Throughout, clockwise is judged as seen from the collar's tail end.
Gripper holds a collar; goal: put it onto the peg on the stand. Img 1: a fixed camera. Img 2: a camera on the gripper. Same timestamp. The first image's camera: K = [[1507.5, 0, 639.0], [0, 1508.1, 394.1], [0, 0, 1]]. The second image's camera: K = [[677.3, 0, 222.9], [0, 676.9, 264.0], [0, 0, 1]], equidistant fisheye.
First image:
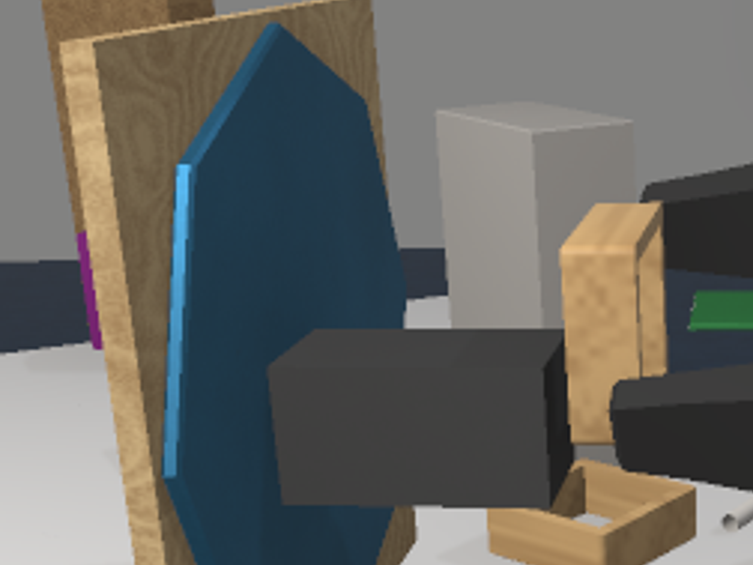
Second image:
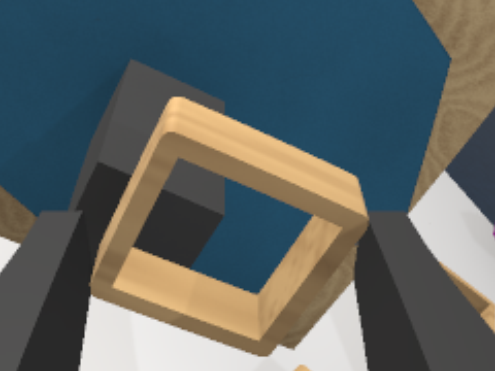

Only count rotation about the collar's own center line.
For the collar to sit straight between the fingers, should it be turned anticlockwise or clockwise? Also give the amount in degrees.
26° anticlockwise

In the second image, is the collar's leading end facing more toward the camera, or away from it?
away
